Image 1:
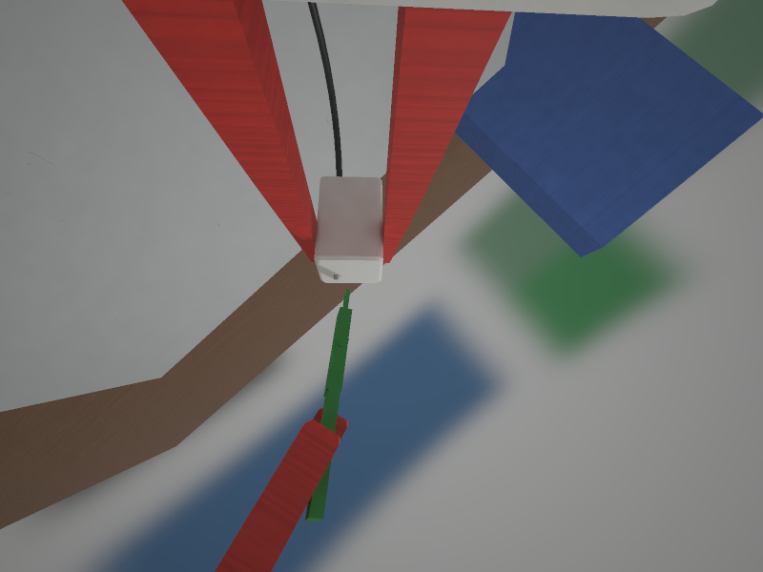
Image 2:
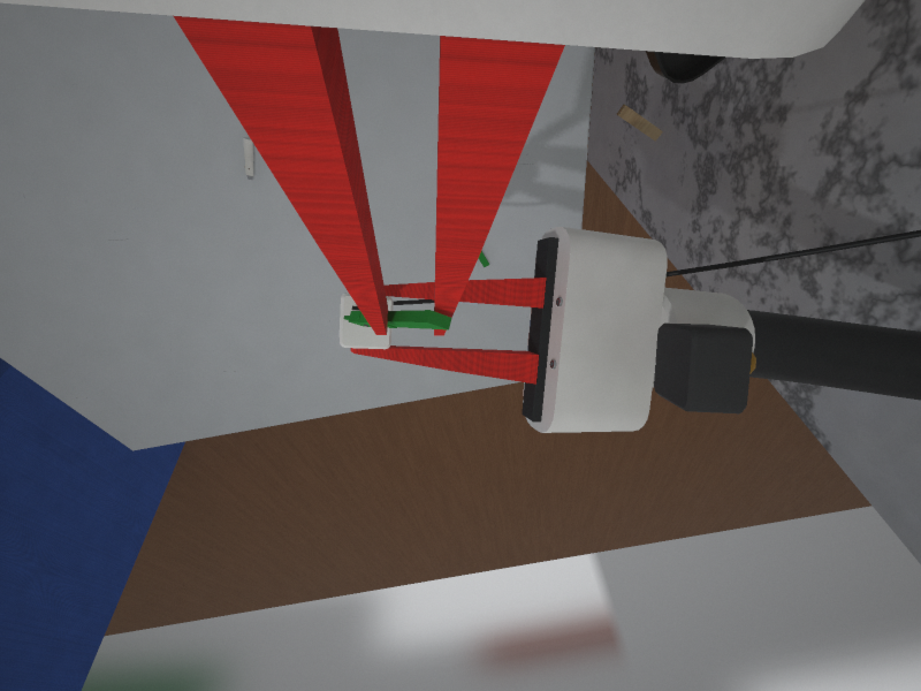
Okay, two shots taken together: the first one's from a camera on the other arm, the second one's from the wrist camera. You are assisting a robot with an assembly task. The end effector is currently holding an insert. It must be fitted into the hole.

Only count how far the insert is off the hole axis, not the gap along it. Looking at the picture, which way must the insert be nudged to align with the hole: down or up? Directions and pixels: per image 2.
Up
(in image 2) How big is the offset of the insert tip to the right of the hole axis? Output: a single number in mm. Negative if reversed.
-4.3
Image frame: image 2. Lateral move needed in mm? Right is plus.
4.3 mm
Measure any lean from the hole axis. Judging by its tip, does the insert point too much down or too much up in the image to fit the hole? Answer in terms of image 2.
down
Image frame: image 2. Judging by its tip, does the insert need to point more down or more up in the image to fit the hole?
up
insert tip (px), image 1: (347, 292)
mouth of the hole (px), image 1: (335, 277)
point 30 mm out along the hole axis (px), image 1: (332, 349)
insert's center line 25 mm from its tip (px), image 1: (339, 344)
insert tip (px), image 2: (348, 318)
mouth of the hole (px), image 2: (357, 308)
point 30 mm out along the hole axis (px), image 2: (361, 311)
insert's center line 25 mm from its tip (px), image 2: (370, 319)
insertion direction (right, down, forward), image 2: [-0.30, -0.12, 0.95]
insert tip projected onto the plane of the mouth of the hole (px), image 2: (348, 318)
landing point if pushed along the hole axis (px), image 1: (347, 280)
